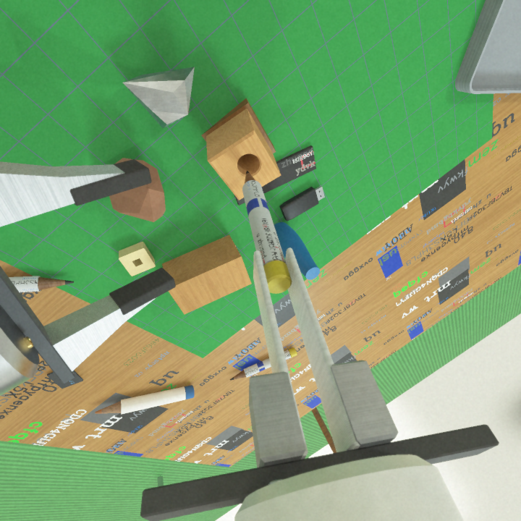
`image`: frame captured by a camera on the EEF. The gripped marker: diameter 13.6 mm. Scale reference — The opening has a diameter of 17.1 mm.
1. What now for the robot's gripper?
Move the gripped marker 2 mm right and 5 mm to the near side. Then push it straight in.
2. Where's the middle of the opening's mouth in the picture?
[248, 165]
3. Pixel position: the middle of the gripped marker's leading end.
[247, 171]
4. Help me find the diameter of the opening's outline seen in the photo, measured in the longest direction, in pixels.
23 px
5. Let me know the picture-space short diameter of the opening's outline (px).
21 px
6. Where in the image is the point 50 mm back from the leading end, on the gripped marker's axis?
[257, 208]
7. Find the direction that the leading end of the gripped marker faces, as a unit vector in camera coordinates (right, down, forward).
[-0.16, -0.69, 0.70]
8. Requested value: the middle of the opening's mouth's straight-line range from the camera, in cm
23.1 cm
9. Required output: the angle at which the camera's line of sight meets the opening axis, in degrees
29°
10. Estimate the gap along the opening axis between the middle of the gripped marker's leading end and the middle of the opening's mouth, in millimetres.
0 mm
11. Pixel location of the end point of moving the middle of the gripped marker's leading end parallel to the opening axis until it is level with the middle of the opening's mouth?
[247, 171]
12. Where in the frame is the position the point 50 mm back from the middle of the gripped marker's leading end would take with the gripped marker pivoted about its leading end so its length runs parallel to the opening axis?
[256, 210]
